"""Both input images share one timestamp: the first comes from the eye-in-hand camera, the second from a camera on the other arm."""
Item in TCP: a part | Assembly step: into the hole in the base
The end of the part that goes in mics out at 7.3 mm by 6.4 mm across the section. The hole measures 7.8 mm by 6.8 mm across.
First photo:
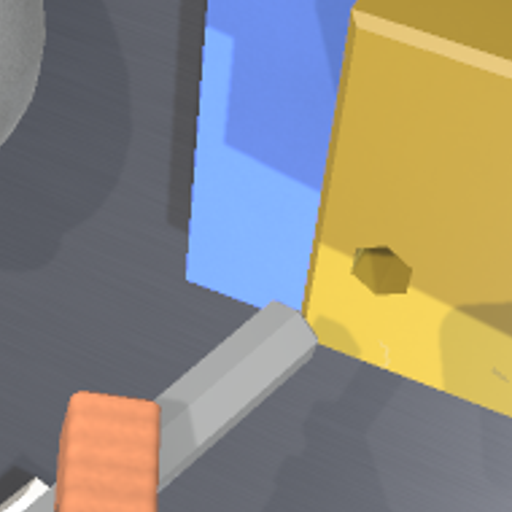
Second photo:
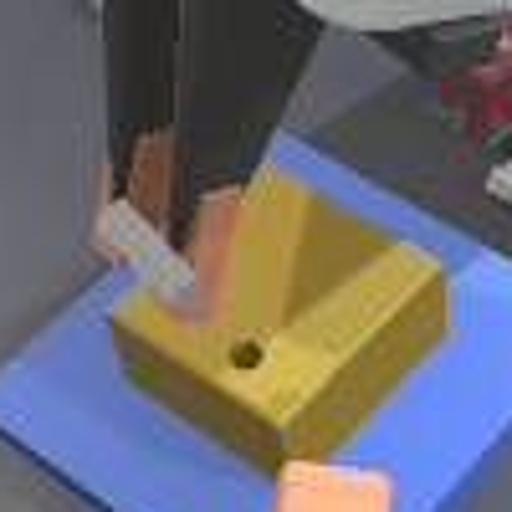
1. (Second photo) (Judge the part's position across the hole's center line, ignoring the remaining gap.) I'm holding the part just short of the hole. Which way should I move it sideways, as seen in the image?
Right.

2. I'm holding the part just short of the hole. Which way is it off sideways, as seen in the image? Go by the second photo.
Left.

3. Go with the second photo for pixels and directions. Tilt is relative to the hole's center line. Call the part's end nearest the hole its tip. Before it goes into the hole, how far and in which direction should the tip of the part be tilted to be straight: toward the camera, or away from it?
19° toward the camera

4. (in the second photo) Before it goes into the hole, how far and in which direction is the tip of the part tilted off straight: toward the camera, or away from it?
19° away from the camera

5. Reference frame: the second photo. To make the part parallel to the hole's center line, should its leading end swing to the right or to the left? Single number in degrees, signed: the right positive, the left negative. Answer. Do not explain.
-11

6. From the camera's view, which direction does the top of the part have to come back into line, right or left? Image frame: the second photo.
Right

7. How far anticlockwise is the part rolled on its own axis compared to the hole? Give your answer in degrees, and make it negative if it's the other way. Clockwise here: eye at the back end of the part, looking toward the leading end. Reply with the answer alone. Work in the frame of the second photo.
-10

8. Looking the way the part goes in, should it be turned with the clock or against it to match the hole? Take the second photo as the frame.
Against it
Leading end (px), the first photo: (295, 326)
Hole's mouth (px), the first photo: (381, 271)
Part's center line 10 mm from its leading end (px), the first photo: (226, 385)
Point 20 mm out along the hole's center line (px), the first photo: (317, 394)
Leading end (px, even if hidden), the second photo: (200, 308)
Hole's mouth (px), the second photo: (245, 355)
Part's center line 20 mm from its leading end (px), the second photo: (169, 275)
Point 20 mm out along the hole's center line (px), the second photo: (231, 292)
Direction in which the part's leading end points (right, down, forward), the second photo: [0.16, 0.20, 0.97]
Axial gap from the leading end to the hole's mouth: 16.3 mm
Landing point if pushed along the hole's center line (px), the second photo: (213, 359)
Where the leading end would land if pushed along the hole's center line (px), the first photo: (350, 228)
